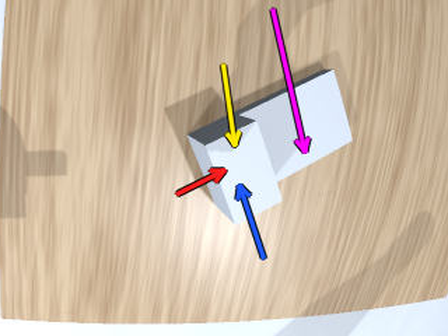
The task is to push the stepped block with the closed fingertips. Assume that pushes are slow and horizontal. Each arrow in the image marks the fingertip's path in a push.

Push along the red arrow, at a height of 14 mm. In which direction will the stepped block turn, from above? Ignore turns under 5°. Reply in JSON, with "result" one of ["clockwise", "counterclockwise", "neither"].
{"result": "neither"}
